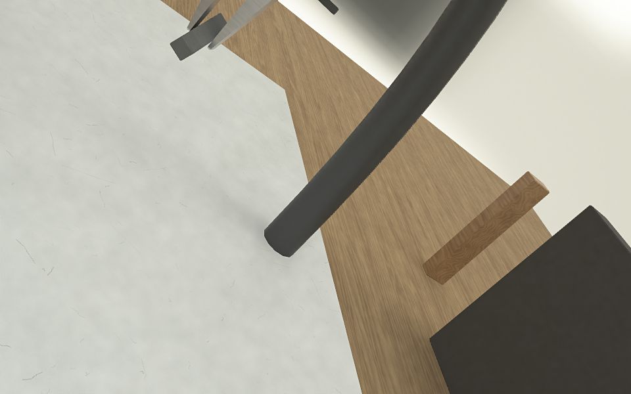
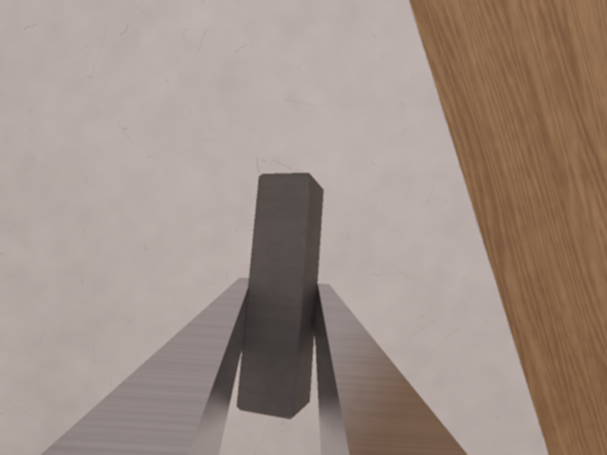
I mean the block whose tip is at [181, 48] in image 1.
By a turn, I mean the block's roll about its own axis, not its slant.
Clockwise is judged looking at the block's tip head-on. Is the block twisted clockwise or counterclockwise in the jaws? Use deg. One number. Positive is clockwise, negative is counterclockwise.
19.9
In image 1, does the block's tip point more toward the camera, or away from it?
toward
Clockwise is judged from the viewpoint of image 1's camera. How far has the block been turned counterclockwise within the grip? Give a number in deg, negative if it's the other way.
-19.9
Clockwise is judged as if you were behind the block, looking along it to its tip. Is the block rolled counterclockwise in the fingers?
yes
